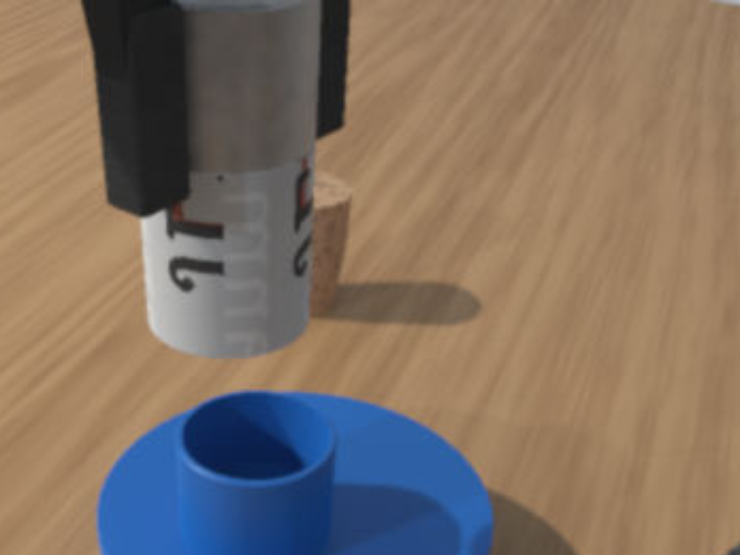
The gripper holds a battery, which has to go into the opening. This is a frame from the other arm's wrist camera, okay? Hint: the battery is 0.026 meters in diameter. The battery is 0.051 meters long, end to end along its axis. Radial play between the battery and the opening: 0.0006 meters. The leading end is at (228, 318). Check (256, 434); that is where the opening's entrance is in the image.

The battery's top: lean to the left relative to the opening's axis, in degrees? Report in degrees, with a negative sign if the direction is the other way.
0
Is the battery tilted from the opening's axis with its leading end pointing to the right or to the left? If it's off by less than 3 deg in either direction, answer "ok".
ok
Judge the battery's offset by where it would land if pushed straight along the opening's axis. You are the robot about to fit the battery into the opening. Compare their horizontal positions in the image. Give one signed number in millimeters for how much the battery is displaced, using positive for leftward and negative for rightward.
+4.5 mm
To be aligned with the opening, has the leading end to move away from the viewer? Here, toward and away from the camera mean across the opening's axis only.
yes
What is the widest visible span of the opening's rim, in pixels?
148 px
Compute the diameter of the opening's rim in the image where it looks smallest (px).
87 px
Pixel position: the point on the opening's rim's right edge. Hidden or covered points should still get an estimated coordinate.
(329, 433)
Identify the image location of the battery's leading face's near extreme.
(228, 360)
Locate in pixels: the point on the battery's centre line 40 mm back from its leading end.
(224, 61)
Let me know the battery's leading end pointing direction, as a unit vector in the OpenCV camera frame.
[-0.03, 0.76, 0.65]
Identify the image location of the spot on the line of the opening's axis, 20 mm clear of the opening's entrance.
(256, 339)
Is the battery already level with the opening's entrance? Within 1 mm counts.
no
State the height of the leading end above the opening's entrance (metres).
0.0269 m
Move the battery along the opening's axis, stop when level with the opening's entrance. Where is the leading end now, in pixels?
(231, 450)
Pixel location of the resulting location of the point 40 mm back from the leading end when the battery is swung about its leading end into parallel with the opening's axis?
(224, 61)
